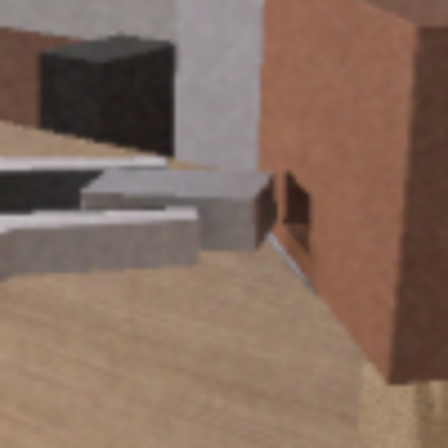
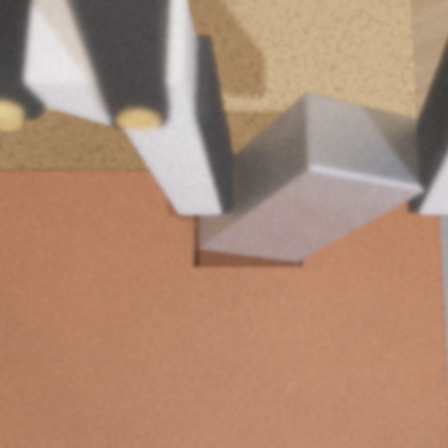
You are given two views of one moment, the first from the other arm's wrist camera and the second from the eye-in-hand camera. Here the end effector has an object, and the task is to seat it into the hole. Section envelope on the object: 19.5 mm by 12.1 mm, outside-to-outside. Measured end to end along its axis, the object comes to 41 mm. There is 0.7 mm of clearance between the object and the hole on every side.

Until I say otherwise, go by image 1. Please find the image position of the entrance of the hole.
(296,211)
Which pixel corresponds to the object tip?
(267,211)
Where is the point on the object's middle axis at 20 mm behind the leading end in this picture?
(180,207)
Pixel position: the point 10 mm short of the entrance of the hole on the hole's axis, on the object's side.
(253,213)
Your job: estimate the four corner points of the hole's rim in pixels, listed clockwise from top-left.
(285,168), (312,196), (308,256), (282,224)
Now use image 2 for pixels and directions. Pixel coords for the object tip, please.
(248,224)
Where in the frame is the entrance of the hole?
(248,232)
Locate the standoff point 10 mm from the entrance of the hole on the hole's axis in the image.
(245,219)
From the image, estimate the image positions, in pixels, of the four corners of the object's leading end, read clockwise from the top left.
(202,188), (291,203), (293,259), (200,246)
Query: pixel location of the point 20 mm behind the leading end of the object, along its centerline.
(300,188)
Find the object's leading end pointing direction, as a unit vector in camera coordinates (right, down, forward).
[-0.47, 0.33, 0.82]
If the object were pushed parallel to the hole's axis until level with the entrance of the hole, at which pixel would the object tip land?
(249,233)
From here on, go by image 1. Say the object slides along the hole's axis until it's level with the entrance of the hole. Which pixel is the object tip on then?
(296,210)
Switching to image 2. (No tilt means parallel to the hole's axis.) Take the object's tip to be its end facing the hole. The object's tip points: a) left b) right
a
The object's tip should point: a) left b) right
b
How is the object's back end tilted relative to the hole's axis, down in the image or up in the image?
Up
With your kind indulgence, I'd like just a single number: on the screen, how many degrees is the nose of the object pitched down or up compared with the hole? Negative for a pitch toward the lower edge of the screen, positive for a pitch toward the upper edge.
-5°
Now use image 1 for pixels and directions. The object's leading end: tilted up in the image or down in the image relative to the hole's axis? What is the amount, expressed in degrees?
5° down
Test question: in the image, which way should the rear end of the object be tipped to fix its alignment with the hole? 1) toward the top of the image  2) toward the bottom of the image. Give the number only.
2
